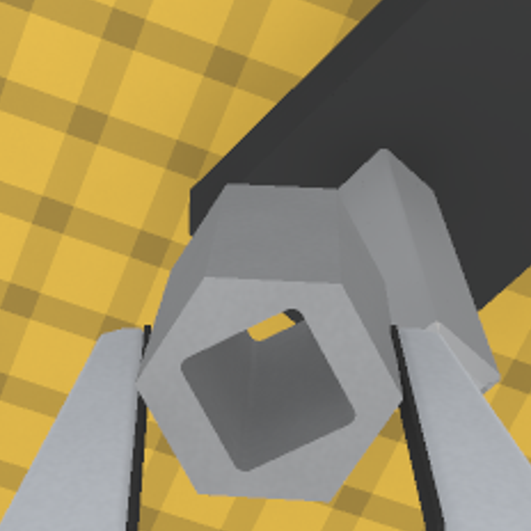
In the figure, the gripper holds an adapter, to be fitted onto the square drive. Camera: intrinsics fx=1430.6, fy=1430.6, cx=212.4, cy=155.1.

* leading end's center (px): (277, 275)
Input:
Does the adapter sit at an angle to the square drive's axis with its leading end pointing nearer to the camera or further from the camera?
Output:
further
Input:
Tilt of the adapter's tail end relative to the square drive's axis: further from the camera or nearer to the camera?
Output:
nearer
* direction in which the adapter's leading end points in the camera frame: [0.07, -0.23, 0.97]
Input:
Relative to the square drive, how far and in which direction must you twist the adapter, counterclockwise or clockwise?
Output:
Twist it 18.4° counterclockwise.
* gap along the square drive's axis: 5 mm
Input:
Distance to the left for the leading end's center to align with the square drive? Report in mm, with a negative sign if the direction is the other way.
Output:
-17
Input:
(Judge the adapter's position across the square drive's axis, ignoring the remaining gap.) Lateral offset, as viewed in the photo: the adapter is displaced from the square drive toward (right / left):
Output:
Left
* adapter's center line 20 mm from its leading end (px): (272, 332)
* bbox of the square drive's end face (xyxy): [379, 337, 494, 436]
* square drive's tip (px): (437, 387)
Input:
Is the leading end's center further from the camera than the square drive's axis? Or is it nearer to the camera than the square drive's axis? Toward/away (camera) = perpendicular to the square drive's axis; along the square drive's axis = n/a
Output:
nearer
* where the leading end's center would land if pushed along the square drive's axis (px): (275, 258)
